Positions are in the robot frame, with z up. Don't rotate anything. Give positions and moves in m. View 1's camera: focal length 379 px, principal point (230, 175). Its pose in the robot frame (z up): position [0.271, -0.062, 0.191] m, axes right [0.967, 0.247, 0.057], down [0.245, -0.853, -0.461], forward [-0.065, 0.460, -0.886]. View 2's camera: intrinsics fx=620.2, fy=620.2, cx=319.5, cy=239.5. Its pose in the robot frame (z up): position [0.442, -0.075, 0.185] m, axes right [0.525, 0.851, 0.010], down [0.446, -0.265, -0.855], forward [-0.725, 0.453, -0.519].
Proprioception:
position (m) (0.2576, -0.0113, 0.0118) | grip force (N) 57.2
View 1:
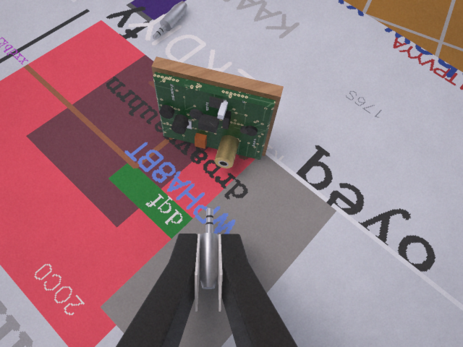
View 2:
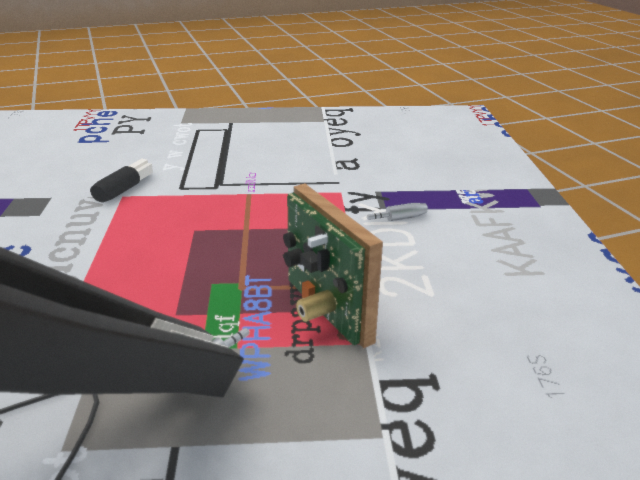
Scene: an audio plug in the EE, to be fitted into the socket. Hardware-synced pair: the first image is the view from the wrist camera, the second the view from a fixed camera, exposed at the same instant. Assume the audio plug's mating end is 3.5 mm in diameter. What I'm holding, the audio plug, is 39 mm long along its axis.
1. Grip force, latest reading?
57.2 N
